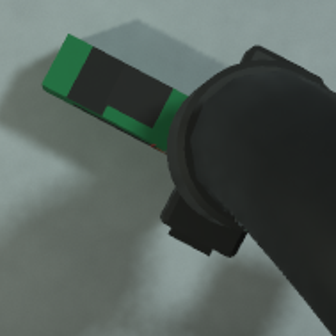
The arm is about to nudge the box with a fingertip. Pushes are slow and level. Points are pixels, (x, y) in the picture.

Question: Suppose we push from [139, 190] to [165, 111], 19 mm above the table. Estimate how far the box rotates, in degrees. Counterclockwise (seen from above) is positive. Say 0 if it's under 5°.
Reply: 37
